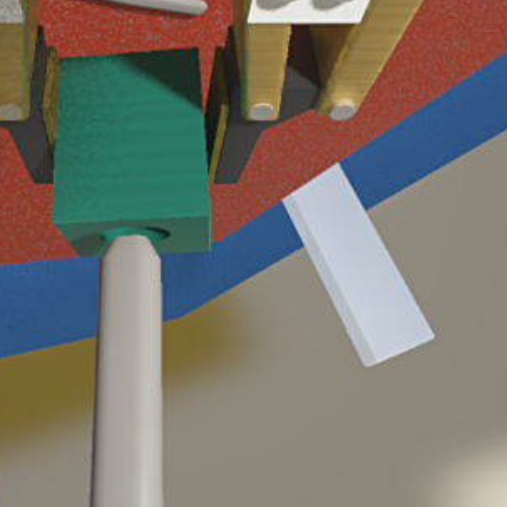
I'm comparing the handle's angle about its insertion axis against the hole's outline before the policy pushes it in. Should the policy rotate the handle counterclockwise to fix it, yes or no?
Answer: No.
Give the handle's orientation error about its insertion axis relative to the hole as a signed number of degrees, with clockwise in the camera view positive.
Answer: -10°
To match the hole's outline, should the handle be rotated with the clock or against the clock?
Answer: with
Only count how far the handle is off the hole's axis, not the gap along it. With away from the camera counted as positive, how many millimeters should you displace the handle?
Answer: 14.4 mm
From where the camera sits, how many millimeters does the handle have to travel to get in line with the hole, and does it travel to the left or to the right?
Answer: 0.9 mm, to the right
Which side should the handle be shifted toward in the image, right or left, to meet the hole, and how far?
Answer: Right, 0.9 mm
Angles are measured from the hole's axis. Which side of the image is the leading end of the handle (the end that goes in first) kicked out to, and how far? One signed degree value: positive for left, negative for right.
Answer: -2°
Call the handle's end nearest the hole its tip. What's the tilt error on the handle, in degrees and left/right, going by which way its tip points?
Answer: 2° right
